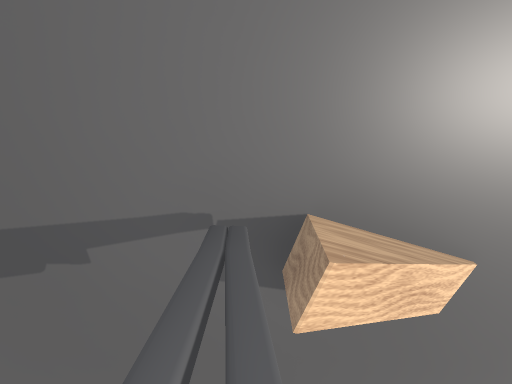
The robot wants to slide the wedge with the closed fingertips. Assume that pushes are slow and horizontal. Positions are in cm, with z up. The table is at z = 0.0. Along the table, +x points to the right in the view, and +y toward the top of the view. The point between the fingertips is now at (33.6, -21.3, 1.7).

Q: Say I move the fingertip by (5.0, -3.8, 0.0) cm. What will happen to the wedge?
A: It slides, and turns counterclockwise by about 20° (seen from above).

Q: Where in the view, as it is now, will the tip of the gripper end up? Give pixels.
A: (318, 289)

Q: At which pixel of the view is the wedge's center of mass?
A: (364, 276)

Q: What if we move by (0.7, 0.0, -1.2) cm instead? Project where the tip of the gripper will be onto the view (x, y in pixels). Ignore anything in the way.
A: (243, 222)
